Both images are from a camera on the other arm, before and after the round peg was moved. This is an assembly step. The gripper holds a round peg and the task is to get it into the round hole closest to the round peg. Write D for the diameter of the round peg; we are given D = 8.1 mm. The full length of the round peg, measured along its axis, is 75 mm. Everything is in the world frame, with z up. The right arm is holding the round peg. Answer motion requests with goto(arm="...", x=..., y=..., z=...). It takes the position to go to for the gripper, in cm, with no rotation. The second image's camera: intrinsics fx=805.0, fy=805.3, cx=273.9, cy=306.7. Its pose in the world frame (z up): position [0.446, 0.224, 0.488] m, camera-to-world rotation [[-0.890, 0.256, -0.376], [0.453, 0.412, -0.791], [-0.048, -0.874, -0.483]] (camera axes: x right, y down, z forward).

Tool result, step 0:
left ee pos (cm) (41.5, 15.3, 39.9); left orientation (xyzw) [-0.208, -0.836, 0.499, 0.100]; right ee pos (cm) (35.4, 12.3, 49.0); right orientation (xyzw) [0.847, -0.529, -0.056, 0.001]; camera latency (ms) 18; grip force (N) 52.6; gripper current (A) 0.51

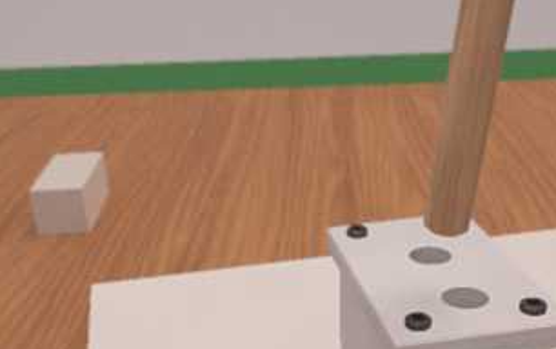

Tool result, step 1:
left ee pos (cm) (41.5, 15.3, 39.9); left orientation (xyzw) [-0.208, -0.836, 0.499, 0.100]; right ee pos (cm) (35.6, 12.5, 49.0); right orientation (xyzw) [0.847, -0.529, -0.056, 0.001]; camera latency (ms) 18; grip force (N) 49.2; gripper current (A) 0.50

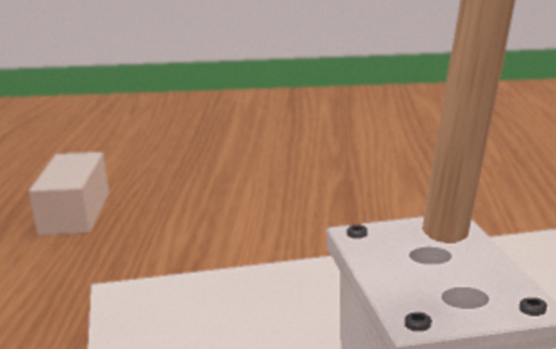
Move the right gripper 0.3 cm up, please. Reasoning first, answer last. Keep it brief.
Now at (35.6, 12.5, 49.0)
Move by (0.0, 0.0, 0.3)
x: 35.6 + 0.0 = 35.6
y: 12.5 + 0.0 = 12.5
z: 49.0 + 0.3 = 49.3
So: goto(arm="right", x=35.6, y=12.5, z=49.3)
